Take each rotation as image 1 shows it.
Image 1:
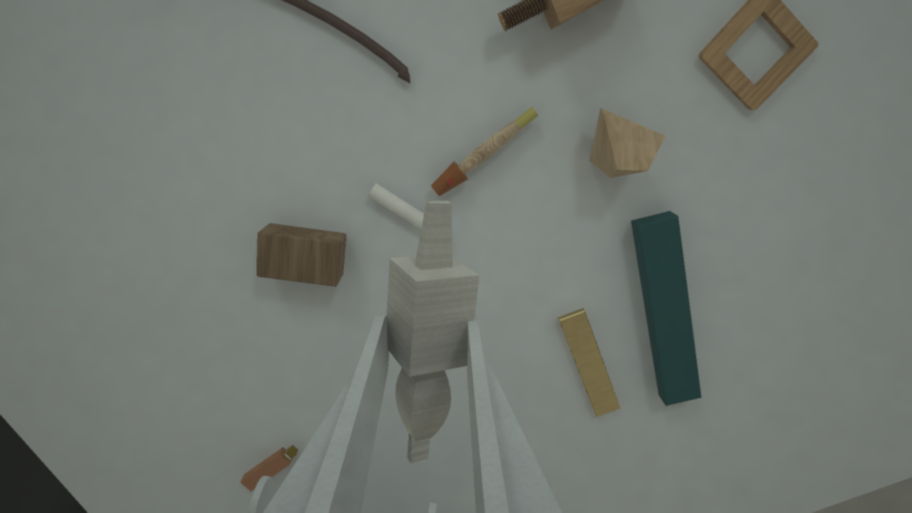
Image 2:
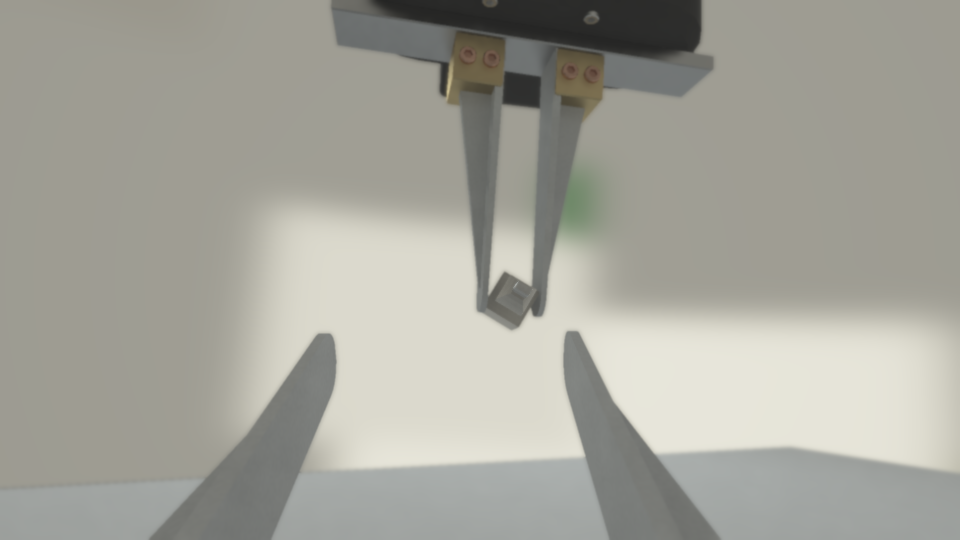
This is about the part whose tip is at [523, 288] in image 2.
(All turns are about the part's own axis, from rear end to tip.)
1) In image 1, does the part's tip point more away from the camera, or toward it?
away
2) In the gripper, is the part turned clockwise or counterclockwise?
counterclockwise
